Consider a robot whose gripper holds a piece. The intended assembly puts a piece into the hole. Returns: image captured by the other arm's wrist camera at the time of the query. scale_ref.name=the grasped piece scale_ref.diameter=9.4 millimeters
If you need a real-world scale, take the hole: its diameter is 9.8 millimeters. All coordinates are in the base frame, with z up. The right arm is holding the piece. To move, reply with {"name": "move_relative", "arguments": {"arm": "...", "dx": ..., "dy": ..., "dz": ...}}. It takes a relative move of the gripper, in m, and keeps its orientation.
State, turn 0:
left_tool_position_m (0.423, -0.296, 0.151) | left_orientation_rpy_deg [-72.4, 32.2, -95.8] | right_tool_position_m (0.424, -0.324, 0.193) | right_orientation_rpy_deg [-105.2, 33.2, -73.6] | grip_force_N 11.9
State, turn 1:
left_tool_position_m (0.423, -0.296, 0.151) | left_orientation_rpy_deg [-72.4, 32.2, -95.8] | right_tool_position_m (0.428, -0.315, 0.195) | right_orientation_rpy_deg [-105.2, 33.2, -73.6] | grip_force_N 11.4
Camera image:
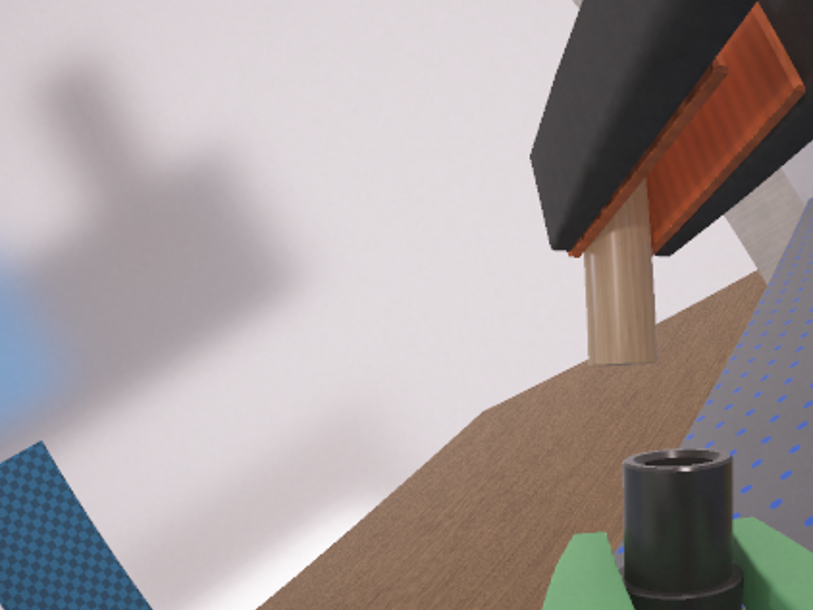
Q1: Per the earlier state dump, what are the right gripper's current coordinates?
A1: (0.428, -0.315, 0.195)

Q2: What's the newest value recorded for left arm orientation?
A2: [-72.4, 32.2, -95.8]
